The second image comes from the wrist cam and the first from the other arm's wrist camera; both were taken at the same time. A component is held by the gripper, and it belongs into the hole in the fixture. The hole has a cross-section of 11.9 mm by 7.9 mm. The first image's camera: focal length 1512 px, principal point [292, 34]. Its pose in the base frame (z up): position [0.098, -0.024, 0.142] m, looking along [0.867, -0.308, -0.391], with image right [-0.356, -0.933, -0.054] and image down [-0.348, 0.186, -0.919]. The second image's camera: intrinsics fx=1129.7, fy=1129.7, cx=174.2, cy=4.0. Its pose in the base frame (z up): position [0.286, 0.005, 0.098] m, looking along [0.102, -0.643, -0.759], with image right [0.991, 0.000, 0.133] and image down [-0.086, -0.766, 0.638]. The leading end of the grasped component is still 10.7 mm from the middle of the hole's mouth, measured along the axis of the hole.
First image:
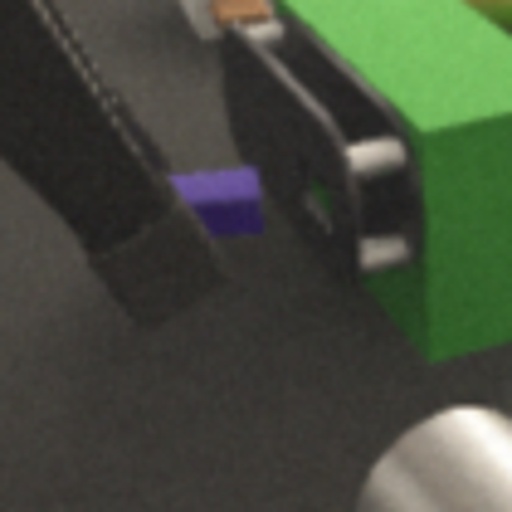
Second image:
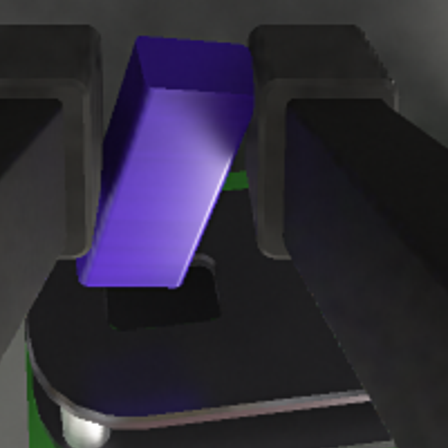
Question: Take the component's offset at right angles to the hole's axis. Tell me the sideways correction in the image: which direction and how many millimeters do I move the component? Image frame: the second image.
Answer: Right, 3.5 mm
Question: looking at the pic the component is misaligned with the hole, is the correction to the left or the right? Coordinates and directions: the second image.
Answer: to the right
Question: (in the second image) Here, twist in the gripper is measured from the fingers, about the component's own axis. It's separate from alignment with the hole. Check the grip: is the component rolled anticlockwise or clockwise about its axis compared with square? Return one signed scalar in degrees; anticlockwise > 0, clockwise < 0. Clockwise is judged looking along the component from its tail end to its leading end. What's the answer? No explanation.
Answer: 10.6
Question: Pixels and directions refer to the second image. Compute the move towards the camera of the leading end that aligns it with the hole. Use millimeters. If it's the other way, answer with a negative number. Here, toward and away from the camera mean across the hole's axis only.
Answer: -3.8
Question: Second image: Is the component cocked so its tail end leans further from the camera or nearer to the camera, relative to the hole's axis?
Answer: Further
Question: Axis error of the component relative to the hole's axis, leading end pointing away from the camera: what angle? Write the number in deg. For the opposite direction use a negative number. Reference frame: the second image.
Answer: -1.7
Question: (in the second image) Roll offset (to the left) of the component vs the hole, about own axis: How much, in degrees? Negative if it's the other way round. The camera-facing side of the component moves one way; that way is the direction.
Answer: -2.7
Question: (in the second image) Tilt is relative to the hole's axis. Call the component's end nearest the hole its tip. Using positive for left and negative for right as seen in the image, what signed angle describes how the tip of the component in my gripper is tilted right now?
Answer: 15.0°
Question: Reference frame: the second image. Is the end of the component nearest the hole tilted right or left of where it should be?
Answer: left
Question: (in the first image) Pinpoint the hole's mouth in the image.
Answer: [316, 193]
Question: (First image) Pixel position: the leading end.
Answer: [259, 199]
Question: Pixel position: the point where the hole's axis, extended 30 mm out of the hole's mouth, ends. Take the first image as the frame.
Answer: [132, 237]
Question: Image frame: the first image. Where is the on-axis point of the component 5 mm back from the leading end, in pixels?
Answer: [226, 203]
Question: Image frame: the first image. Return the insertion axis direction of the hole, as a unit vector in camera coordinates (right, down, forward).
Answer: [0.93, -0.19, 0.31]
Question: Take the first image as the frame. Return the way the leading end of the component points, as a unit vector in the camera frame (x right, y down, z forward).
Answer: [0.99, -0.09, 0.07]
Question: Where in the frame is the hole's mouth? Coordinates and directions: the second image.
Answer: [162, 291]
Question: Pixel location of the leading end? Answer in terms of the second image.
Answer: [127, 259]
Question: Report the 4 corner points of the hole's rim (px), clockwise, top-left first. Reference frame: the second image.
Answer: [103, 267], [211, 255], [223, 316], [110, 329]
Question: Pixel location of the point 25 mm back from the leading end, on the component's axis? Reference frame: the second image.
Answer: [195, 73]
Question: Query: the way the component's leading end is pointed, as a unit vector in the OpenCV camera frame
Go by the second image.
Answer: [-0.26, 0.77, 0.59]
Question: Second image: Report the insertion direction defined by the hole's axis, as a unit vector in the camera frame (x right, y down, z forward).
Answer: [0.00, 0.77, 0.64]
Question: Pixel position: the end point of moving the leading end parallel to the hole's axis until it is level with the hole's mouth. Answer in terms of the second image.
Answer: [130, 323]
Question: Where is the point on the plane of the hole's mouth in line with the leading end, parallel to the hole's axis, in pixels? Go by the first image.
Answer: [324, 184]
